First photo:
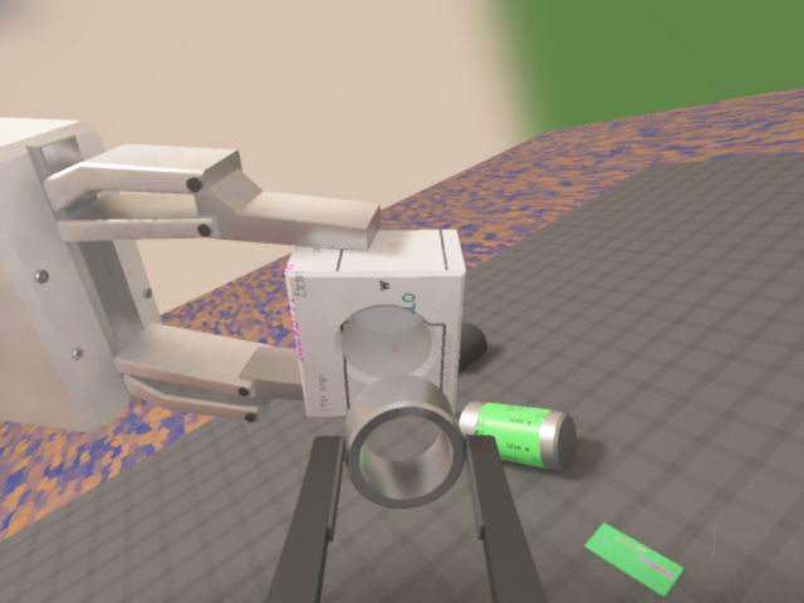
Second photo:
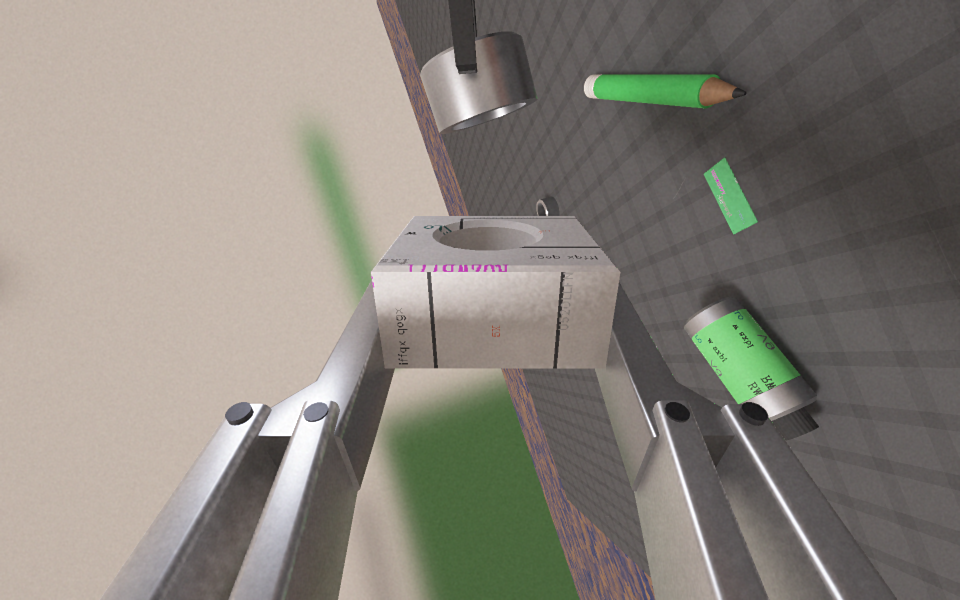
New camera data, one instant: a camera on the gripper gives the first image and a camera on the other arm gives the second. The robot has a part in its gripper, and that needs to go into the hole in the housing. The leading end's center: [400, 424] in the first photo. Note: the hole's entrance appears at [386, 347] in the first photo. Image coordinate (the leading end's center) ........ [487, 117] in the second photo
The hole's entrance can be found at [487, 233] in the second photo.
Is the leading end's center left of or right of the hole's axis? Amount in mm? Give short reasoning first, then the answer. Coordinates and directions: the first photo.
Leading end at [400, 424], hole at [386, 347]
Gap along the axis ≈ 32.3 mm
Pushed straight in, it lands at [400, 348]
Its miss has a component of 13.9 px right
Scale that way ≈ 3.09 px/mm
Offset = 13.9 / 3.09 = 4.5 mm
Final answer: 4.5 mm right
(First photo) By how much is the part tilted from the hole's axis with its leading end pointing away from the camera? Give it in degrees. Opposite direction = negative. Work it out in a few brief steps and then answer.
If it were straight, the part would be seen about 47° from end-on
It's seen about 30° from end-on
Its rear end leans 47 - 30 = 17° towards the camera, so its leading end points away from the camera
Final answer: +17
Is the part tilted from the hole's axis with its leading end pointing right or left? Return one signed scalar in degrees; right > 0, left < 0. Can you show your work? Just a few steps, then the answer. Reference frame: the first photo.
Leading end at [400, 424]
10 mm back along its center line: [404, 445]
If it were straight, that would be at [400, 455]
The difference has a component of 3.5 px right
At about 4.03 px/mm, that's 3.5 / 4.03 = 0.9 mm
Its rear end leans asin(0.9 / 10) = 5° that way, so its leading end points left
Final answer: -5
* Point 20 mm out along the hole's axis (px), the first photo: [384, 391]
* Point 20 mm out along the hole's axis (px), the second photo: [487, 164]
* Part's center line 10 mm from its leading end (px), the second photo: [476, 78]
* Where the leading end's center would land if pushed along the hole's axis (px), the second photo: [488, 229]
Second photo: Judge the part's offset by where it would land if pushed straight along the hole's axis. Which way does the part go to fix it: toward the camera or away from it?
Toward the camera, 4.5 mm.
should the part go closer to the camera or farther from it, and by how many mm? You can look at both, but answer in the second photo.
closer to the camera, 4.5 mm
